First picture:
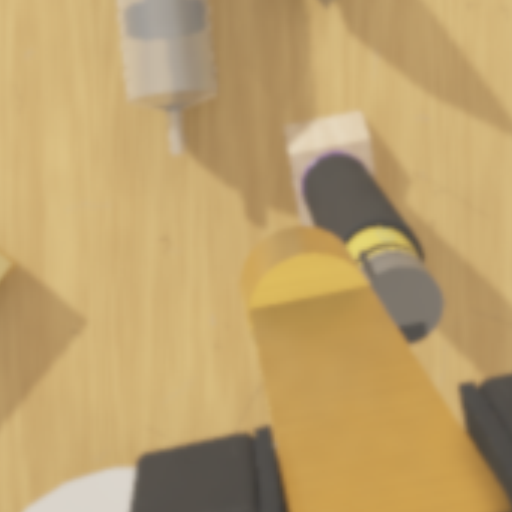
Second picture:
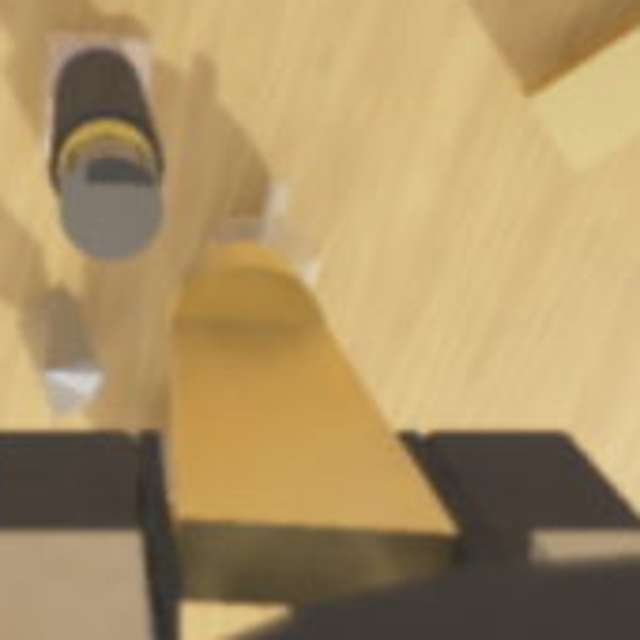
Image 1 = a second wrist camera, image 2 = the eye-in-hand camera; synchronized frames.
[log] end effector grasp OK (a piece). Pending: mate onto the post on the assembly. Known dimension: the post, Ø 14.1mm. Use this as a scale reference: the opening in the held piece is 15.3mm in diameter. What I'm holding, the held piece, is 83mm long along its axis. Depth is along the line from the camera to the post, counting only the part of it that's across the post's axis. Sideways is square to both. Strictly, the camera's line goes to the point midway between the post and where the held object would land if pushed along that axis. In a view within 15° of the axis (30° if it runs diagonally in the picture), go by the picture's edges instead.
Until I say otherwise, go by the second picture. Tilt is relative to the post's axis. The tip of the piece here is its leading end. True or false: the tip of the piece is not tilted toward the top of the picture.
True

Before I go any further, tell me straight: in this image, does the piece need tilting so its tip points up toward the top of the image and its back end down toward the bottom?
Yes
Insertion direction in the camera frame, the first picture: [0.00, -0.30, 0.95]
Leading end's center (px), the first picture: x=299, y=283
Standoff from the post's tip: 11 mm
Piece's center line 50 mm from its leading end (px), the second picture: x=273, y=431

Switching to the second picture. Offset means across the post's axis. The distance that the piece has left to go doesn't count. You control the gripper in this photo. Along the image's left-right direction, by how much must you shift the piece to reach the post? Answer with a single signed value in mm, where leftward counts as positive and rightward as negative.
+16 mm

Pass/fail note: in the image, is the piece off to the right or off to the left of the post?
Off to the right
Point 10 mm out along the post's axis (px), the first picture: x=411, y=323
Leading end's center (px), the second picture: x=239, y=314
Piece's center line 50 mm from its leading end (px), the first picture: x=351, y=414
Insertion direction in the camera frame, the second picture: [0.00, -0.30, 0.95]
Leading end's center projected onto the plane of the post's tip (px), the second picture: x=230, y=290
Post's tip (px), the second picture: x=110, y=209
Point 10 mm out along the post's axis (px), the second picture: x=112, y=226
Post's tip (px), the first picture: x=401, y=306

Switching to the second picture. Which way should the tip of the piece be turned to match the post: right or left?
Left
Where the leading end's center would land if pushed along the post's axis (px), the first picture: x=294, y=265

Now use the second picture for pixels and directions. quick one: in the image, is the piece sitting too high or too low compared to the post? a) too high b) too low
b
